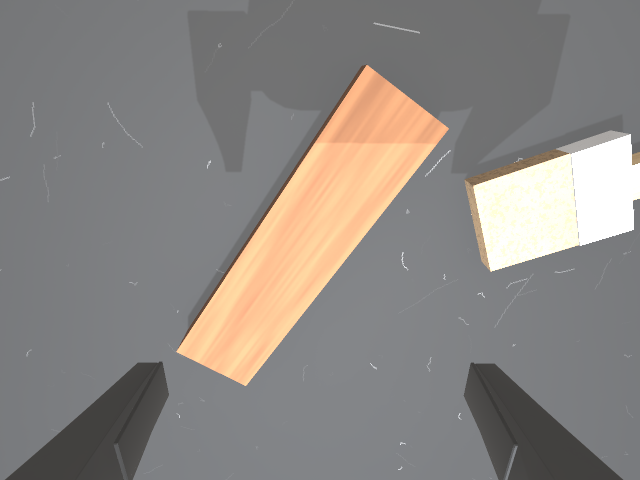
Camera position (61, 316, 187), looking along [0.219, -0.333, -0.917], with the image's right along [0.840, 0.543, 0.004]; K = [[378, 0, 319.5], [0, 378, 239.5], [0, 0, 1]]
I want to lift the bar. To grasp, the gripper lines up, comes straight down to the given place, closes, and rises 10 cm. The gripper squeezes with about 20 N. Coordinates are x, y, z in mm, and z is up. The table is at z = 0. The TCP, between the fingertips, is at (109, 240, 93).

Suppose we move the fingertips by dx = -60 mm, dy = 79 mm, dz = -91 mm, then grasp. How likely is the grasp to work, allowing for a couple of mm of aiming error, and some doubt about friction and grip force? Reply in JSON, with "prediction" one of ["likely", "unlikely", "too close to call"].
{"prediction": "unlikely"}

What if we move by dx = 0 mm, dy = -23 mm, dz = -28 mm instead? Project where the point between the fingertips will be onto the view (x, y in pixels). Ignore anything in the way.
(286, 366)

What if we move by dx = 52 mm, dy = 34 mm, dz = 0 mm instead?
(507, 377)
